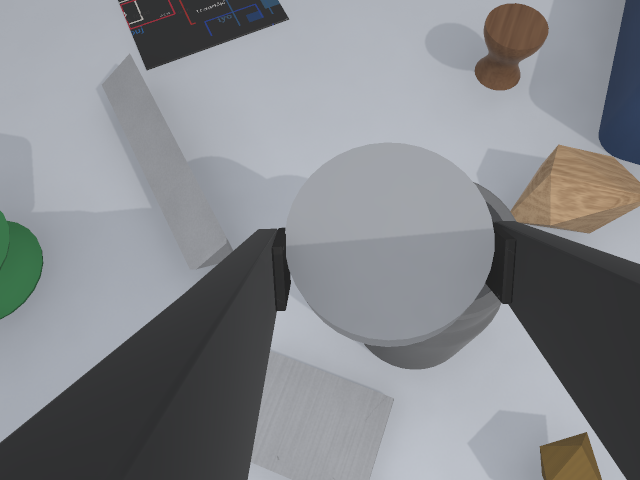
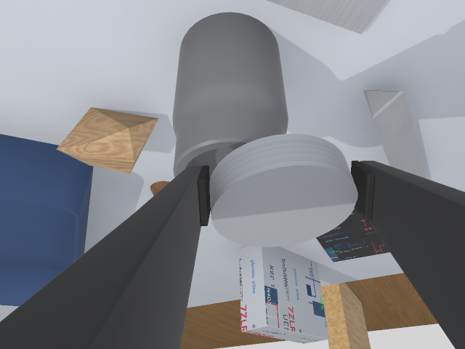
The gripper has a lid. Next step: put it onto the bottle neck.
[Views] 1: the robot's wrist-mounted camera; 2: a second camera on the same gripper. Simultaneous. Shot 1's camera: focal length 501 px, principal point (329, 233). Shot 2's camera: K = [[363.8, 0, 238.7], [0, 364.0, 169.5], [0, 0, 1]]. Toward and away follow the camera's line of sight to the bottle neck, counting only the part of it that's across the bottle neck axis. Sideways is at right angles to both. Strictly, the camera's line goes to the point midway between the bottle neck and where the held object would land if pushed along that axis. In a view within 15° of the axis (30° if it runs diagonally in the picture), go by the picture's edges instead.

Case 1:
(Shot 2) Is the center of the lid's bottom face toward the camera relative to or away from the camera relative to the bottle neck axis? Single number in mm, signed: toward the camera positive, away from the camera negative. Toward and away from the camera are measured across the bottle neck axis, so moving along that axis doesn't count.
3.8

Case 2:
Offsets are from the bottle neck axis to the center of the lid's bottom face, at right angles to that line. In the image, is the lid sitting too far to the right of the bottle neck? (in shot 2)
Yes

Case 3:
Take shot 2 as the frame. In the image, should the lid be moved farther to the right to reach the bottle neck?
No

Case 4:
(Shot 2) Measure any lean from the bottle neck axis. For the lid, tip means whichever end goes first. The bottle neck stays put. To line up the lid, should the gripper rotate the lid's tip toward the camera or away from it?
Rotate the tip 4° toward the camera.

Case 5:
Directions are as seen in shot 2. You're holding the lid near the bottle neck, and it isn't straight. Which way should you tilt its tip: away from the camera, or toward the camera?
toward

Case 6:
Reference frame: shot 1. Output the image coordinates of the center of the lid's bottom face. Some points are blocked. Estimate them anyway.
(386, 250)

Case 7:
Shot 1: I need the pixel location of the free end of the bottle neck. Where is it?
(444, 241)

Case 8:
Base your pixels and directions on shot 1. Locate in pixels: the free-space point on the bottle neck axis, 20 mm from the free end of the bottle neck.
(460, 209)

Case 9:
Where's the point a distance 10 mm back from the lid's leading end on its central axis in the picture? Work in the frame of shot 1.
(387, 238)

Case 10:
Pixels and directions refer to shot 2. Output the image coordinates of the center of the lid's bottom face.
(277, 181)

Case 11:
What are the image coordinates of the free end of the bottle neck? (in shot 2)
(231, 176)

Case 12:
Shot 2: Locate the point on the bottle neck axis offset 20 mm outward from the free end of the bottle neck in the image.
(232, 223)

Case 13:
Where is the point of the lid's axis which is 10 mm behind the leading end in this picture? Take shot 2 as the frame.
(282, 204)

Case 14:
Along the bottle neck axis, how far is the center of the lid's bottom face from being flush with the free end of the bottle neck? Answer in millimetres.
5.9 mm

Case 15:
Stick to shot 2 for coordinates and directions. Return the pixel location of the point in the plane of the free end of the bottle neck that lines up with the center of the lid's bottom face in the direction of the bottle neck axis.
(276, 168)

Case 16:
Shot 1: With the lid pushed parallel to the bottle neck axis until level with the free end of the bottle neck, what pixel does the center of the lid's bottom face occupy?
(384, 258)
